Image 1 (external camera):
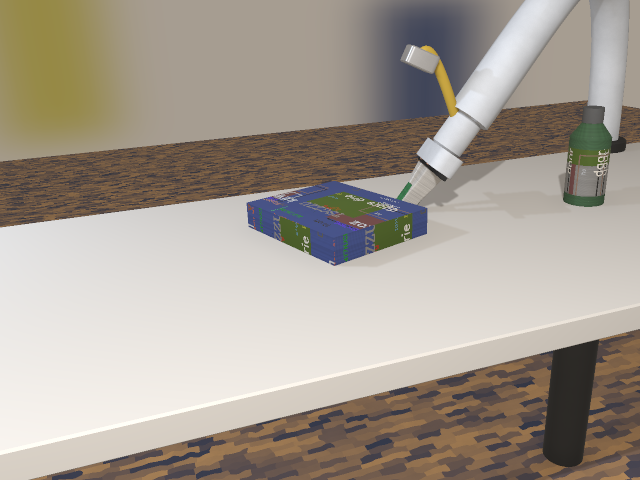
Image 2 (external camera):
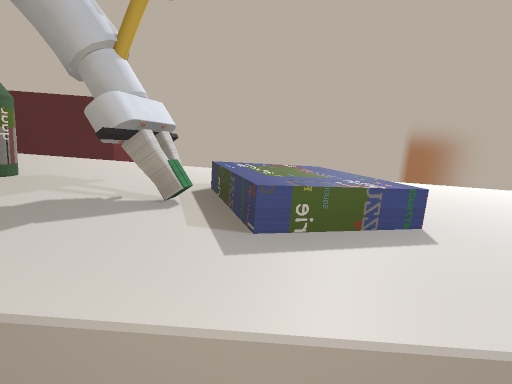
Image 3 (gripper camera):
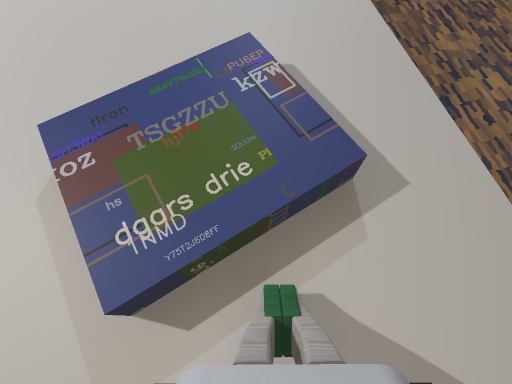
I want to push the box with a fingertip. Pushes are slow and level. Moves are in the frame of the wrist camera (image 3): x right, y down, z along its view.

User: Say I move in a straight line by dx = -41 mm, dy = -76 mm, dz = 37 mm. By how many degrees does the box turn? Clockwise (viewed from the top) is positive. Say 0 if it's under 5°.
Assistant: 0

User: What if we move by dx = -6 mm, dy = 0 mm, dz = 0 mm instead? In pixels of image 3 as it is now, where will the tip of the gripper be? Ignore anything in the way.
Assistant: (269, 302)
